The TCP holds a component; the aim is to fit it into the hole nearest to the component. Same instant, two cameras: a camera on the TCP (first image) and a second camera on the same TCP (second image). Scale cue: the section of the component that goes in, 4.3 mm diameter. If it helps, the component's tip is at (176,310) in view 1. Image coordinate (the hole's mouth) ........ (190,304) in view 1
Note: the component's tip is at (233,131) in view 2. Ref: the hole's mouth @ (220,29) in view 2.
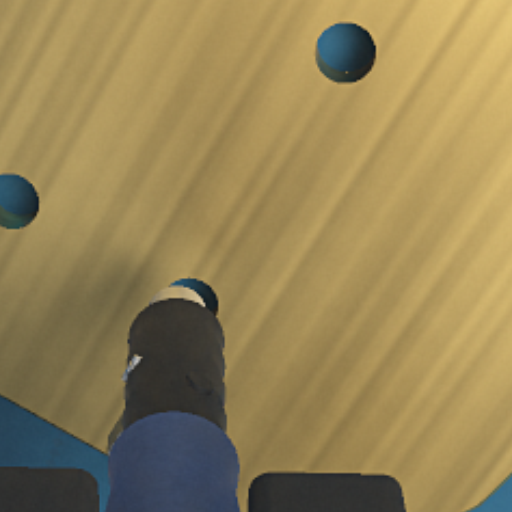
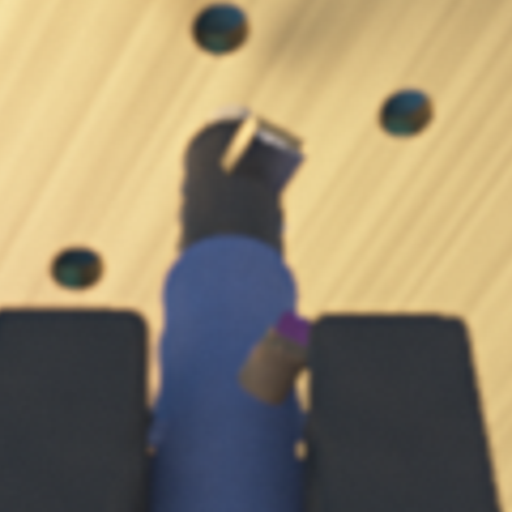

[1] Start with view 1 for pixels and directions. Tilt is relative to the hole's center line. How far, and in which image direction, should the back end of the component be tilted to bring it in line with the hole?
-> 8° to the left

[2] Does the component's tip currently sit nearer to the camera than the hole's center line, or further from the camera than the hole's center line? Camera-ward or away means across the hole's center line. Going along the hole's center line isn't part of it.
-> Nearer

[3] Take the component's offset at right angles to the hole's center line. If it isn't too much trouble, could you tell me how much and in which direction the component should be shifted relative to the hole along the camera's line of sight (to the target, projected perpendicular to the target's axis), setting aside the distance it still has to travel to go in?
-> 3 mm away from the camera

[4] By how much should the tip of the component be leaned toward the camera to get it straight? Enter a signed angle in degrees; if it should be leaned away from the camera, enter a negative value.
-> -3°

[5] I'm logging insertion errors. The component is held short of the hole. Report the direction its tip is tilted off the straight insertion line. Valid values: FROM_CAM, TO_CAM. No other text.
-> TO_CAM
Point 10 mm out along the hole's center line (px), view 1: (174,353)
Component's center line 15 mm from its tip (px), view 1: (174,409)
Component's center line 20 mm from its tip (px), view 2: (230,273)
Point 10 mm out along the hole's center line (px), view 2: (235,96)
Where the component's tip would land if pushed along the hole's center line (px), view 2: (220,67)
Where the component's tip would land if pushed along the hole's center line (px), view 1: (191,267)

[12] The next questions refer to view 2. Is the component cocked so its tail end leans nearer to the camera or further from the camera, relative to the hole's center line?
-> Nearer
